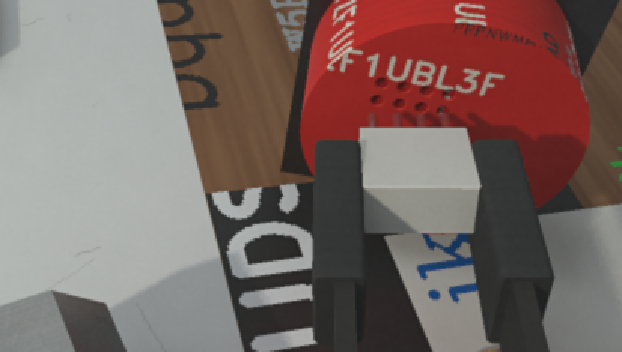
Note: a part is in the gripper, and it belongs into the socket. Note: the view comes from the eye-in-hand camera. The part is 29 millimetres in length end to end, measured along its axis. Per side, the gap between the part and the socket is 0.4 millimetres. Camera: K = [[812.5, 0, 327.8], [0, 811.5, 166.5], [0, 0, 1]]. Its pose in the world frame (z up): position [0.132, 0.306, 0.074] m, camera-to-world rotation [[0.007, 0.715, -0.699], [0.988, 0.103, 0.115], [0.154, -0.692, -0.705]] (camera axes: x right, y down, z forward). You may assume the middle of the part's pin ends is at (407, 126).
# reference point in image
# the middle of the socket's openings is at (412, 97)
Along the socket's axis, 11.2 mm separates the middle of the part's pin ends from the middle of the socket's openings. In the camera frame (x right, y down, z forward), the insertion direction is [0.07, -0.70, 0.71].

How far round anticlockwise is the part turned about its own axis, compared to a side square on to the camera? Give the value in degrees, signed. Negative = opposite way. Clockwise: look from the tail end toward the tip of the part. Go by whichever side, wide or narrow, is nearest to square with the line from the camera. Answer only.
-10.5
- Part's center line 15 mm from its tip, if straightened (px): (407, 176)
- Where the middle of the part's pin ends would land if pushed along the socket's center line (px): (408, 93)
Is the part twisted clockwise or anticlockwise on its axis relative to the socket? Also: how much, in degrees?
9.0° anticlockwise
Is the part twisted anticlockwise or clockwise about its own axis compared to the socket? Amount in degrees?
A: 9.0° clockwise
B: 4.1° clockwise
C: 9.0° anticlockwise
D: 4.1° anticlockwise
C
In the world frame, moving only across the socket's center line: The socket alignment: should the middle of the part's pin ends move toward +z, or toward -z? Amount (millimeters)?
1.1 mm -z
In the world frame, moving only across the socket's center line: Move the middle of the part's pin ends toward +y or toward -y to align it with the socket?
+y
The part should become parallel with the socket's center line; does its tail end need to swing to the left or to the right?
Left
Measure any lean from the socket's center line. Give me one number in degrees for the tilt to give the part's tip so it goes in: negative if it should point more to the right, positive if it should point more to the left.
-4.8°
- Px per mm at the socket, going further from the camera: 3.4
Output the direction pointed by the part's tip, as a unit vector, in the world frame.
[-0.98, 0.03, -0.17]
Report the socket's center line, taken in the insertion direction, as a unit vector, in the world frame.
[-1.00, 0.08, 0.00]
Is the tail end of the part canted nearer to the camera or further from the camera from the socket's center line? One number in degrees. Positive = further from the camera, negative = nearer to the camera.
-9.2
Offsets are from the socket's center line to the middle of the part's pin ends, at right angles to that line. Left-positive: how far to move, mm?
-1.1 mm
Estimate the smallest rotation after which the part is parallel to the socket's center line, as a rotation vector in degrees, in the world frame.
[1, 10, -3]
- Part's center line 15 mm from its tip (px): (413, 167)
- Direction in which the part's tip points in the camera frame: [0.00, -0.58, 0.81]
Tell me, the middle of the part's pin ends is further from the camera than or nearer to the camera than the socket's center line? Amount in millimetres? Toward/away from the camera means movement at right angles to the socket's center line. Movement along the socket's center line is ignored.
1.4 mm nearer
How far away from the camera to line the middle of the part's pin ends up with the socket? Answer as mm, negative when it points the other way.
1.4
